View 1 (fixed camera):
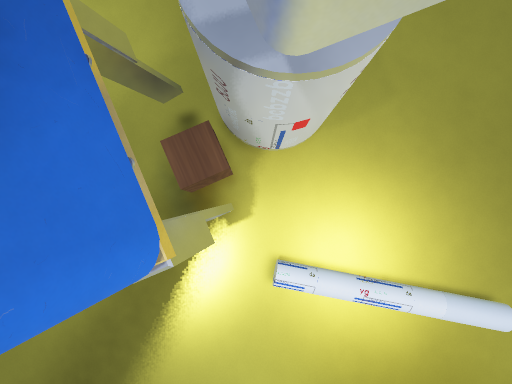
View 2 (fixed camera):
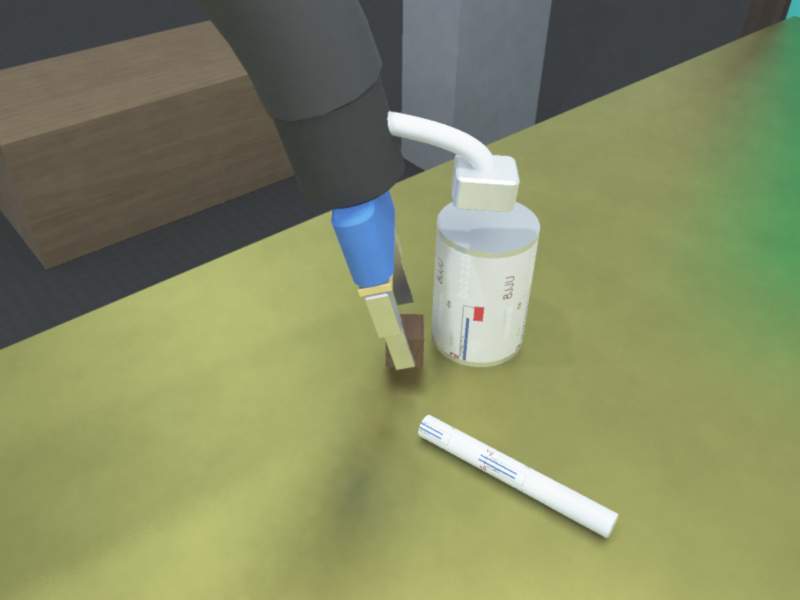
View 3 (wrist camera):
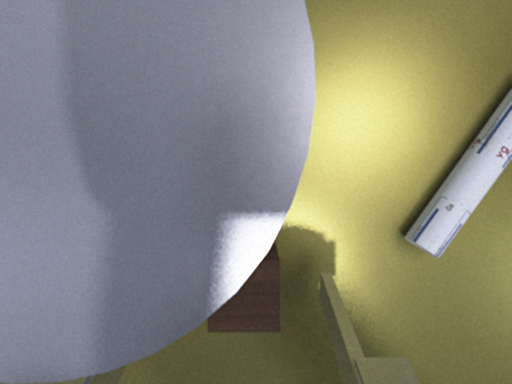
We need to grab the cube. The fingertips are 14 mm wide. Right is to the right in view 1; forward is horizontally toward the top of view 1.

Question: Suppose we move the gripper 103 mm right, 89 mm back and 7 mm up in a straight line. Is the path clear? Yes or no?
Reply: No
